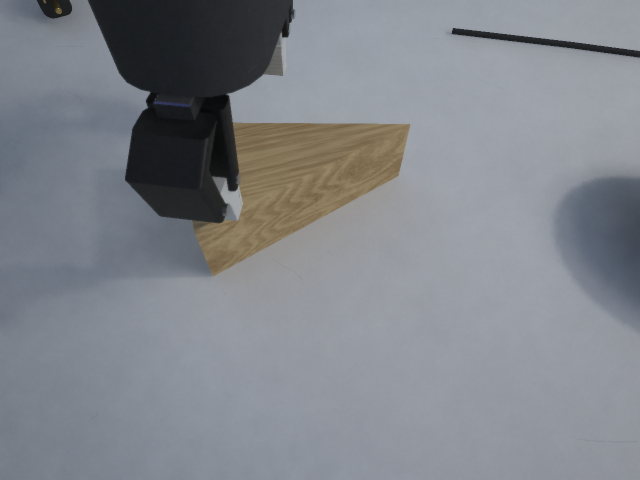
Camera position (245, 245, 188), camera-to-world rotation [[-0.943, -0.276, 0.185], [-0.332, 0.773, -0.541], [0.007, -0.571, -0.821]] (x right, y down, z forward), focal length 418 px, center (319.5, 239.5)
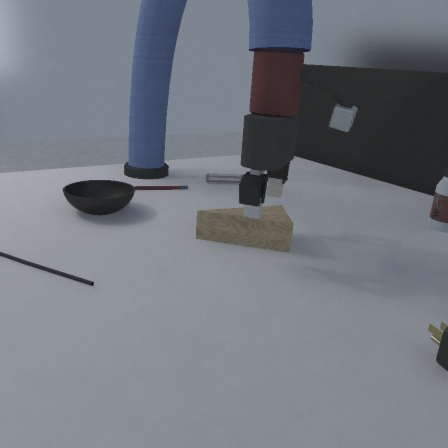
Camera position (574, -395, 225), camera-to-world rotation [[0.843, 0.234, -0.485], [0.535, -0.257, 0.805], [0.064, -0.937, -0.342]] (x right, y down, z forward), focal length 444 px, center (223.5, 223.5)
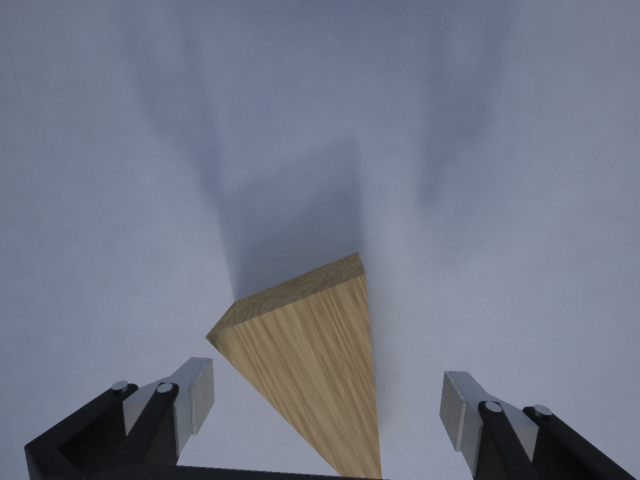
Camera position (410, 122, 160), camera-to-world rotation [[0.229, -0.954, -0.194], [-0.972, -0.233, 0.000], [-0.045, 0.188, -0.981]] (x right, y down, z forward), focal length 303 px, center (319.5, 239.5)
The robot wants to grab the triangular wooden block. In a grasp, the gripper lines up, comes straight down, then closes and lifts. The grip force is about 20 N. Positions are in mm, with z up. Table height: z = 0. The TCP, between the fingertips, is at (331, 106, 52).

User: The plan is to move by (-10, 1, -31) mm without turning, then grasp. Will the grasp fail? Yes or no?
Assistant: No

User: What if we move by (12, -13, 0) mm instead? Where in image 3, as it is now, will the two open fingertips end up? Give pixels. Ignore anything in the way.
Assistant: (250, 361) and (483, 374)

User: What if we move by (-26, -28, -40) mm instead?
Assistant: (283, 386) and (451, 395)

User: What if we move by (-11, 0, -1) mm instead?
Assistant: (210, 401) and (432, 415)

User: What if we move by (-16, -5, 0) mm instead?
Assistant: (219, 416) and (441, 429)

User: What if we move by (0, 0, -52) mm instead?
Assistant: (249, 322) and (409, 330)

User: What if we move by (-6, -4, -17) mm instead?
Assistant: (234, 369) and (432, 380)

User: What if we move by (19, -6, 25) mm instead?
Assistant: (211, 385) and (510, 402)

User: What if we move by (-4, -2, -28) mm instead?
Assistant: (238, 352) and (422, 362)
